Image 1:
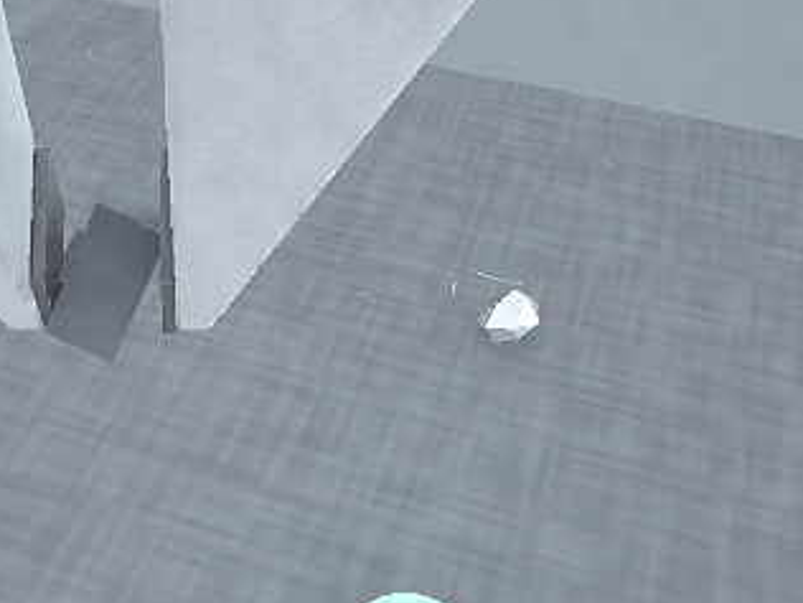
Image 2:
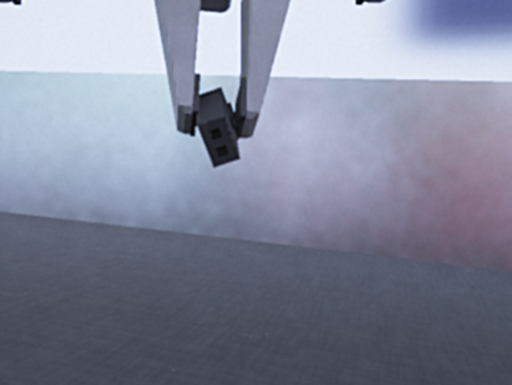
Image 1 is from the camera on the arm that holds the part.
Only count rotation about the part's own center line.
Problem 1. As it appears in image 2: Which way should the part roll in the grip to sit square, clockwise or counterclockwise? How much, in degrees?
clockwise, 25 degrees
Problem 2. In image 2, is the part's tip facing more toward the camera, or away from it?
toward
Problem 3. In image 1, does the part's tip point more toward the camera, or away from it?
away
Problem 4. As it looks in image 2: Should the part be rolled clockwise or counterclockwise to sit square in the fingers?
clockwise
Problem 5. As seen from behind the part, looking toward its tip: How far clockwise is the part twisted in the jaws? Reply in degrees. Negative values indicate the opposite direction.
25
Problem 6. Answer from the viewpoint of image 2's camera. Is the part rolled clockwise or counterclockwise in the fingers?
counterclockwise
